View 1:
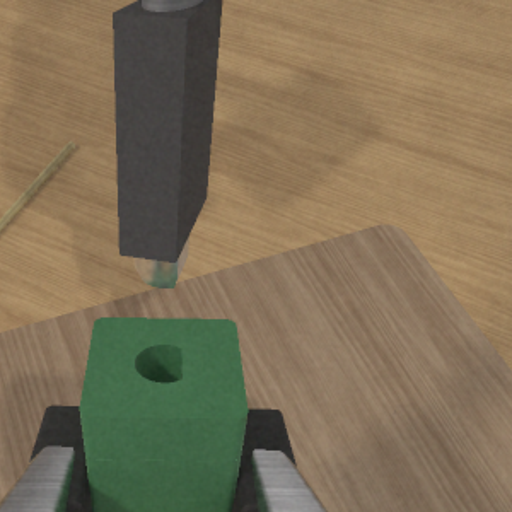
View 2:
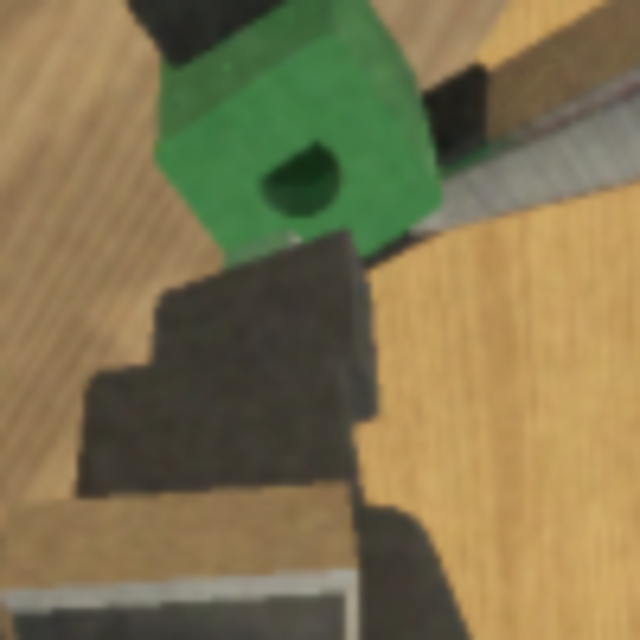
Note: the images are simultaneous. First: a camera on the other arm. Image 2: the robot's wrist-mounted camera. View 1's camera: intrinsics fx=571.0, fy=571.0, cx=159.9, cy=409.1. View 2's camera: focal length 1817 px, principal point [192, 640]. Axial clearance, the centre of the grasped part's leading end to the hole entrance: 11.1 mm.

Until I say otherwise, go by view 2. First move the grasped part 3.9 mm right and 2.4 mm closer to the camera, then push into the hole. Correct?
No. Twist the grasped part 13° counterclockwise, as seen from its tail end. Then make that move, and slide it straight in.
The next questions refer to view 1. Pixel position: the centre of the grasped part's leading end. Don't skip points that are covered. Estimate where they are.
[165, 275]
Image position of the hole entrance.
[164, 363]
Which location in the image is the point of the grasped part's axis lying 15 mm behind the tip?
[169, 157]
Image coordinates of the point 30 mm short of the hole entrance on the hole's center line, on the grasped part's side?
[168, 136]
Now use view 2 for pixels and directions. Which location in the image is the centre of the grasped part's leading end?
[264, 255]
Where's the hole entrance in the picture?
[299, 179]
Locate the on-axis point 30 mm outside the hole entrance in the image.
[312, 327]
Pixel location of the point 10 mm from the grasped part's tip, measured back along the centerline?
[263, 305]
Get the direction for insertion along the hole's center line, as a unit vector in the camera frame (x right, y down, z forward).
[0.01, -0.62, 0.78]
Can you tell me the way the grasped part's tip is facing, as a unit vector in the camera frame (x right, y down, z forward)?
[0.04, -0.62, 0.78]
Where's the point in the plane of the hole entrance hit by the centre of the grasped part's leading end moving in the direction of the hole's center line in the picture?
[262, 204]
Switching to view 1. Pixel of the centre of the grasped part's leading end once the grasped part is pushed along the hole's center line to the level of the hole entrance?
[164, 343]
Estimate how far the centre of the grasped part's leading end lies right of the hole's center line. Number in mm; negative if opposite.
-0.1
